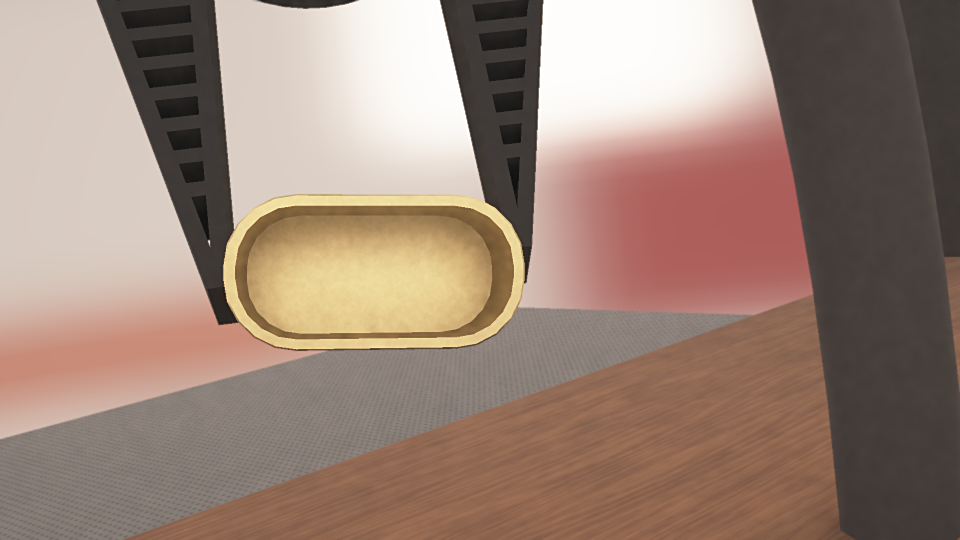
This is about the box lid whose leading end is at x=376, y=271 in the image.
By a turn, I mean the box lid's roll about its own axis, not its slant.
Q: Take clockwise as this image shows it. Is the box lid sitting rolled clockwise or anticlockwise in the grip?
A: Clockwise
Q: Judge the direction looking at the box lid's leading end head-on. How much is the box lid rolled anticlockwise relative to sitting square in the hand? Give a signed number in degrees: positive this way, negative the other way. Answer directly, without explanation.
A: -7
